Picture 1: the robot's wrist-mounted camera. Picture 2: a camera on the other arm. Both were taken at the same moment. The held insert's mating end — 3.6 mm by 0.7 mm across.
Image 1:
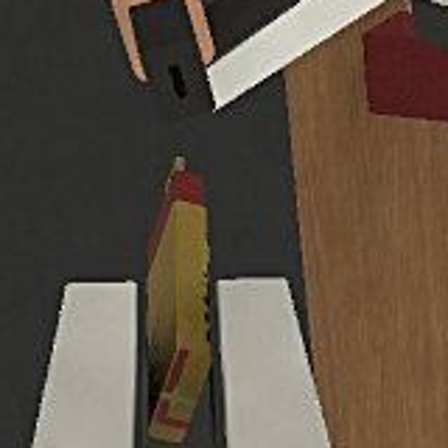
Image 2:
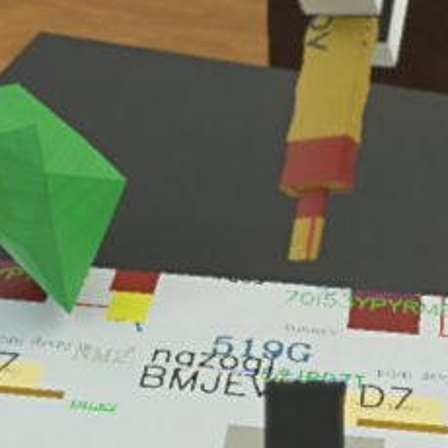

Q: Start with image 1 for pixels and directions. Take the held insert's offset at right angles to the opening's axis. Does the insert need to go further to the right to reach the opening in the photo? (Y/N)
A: Y

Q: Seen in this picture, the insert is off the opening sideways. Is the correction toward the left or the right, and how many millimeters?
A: Toward the right, 2.5 mm

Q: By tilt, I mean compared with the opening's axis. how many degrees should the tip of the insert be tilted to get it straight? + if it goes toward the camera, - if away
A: +9°

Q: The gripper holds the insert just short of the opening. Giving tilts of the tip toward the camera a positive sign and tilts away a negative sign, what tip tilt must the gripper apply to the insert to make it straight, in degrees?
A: +9°

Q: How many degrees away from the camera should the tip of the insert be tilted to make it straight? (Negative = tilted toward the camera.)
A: -9°

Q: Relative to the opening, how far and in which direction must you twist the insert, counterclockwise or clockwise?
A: Twist it 32° counterclockwise.

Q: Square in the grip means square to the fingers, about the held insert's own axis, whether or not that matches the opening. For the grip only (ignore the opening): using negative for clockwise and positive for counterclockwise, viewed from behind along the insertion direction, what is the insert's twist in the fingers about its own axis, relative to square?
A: -18°

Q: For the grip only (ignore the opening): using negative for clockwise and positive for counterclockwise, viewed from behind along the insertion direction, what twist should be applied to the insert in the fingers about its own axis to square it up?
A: 18°

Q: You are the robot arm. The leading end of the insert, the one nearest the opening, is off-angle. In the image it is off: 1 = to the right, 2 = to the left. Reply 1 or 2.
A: 1
